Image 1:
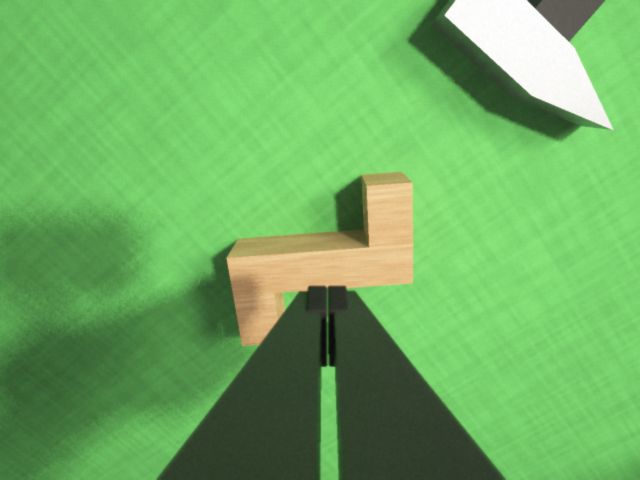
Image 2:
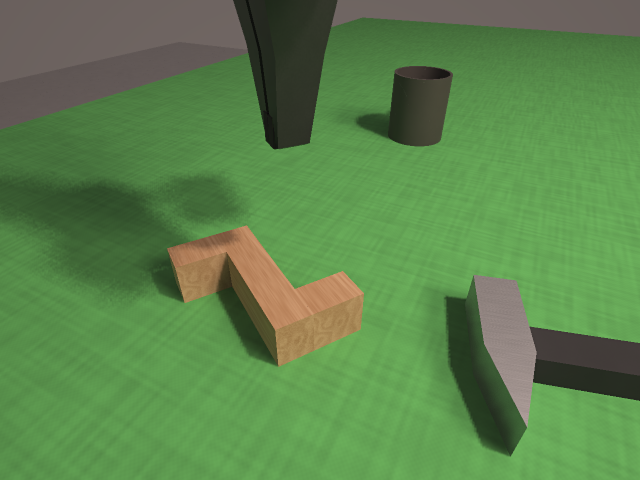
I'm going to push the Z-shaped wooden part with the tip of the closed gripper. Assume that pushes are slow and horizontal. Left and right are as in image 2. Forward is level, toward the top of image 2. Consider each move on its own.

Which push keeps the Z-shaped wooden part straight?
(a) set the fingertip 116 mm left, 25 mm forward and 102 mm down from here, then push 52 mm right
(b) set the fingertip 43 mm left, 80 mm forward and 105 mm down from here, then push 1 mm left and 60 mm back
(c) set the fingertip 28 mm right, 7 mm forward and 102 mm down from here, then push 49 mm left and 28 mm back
(a)

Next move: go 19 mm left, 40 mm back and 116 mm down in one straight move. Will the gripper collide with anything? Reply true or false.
true

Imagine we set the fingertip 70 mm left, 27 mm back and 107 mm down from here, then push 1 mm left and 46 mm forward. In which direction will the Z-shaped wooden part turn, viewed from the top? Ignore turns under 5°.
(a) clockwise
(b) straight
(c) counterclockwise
a

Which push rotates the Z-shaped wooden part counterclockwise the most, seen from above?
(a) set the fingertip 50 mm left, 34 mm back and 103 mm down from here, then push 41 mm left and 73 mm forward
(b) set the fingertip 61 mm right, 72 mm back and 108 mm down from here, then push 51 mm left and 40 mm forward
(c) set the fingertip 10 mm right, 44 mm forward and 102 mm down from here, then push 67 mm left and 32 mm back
(c)

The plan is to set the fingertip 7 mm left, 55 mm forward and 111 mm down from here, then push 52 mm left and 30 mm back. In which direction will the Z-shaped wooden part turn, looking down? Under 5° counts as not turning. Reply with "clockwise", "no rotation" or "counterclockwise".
counterclockwise

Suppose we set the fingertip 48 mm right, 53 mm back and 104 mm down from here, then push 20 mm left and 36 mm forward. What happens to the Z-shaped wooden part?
It slides, and turns counterclockwise by about 15° (seen from above).

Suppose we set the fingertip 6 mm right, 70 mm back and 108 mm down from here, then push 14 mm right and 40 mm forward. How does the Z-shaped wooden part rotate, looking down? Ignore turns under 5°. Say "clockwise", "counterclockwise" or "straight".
counterclockwise

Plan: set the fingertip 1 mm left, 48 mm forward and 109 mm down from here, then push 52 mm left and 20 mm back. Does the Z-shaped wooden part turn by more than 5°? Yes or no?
Yes

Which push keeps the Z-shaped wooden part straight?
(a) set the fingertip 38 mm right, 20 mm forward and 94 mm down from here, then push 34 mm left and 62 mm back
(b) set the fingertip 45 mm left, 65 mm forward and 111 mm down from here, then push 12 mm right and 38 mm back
(b)
